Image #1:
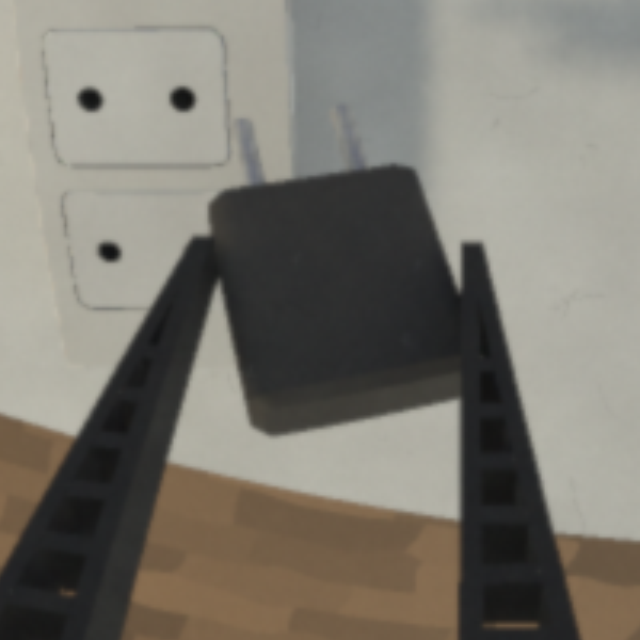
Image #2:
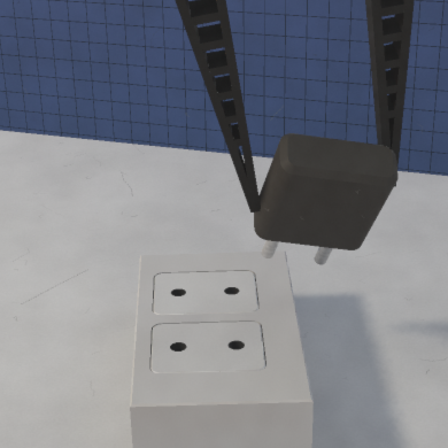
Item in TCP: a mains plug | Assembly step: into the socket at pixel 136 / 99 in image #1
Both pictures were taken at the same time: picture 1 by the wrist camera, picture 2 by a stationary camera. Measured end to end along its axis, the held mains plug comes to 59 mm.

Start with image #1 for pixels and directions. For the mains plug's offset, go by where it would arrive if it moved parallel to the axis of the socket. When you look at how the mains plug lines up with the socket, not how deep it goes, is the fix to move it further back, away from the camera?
Yes
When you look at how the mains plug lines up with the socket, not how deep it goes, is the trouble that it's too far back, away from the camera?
No
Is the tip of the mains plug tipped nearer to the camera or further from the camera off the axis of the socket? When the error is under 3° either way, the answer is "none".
nearer
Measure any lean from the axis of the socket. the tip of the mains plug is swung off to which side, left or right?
left
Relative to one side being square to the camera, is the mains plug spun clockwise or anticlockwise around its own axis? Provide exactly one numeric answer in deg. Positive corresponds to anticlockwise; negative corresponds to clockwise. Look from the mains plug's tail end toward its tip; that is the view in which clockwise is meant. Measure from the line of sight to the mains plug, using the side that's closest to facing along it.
-10
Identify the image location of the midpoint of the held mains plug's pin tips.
x=290, y=116
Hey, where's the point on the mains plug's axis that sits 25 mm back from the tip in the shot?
x=319, y=228
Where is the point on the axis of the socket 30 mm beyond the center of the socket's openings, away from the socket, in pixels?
x=109, y=164
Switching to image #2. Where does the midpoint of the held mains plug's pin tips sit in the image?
x=293, y=257
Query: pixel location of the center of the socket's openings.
x=205, y=291
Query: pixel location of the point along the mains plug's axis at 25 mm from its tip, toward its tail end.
x=312, y=217
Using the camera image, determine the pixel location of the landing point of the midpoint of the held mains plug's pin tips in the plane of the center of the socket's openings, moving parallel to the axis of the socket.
x=293, y=287
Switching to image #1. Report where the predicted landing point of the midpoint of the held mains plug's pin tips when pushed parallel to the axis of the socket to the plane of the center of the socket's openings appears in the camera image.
x=291, y=92
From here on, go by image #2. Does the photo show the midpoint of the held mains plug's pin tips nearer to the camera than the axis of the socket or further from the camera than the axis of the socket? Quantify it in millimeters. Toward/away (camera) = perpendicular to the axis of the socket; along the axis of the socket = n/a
2.8 mm further
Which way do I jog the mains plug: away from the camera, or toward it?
toward
